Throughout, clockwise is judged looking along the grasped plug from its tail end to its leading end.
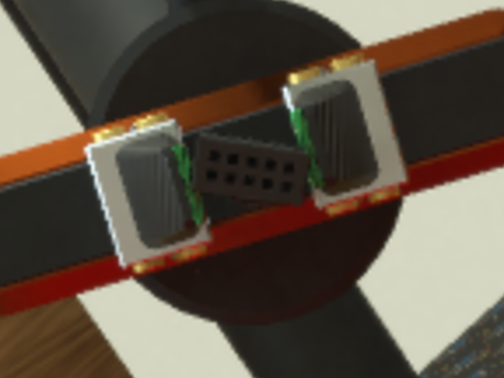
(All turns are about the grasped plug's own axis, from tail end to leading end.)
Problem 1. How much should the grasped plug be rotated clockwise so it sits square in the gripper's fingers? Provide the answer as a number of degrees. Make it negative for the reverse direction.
25
